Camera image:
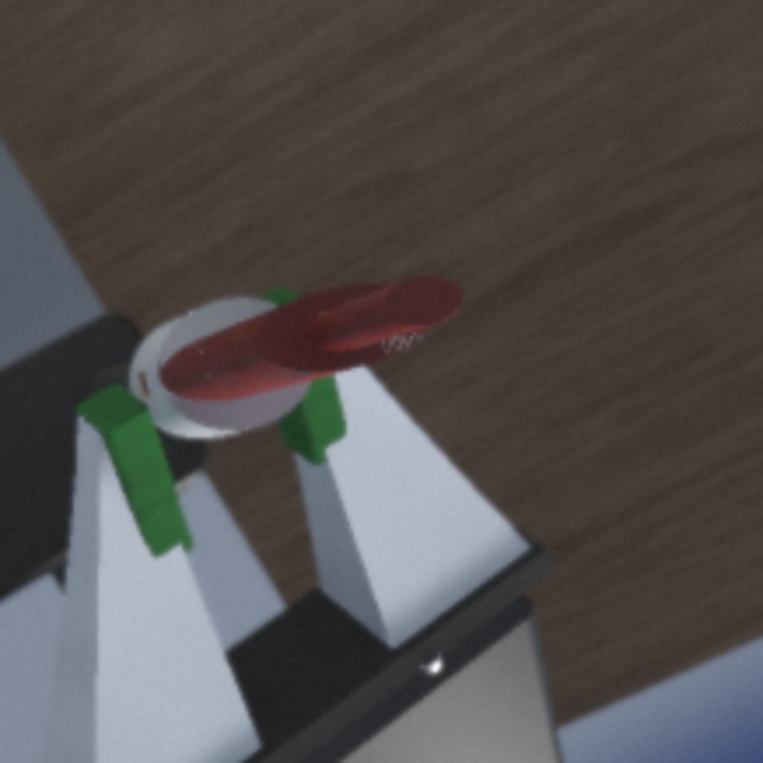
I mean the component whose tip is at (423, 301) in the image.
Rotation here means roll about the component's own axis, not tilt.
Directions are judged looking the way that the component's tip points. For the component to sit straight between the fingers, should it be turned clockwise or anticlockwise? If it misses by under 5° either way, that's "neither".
Clockwise
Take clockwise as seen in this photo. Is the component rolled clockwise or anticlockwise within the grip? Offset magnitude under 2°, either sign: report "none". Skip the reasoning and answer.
Clockwise
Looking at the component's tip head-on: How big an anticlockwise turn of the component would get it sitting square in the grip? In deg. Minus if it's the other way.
18
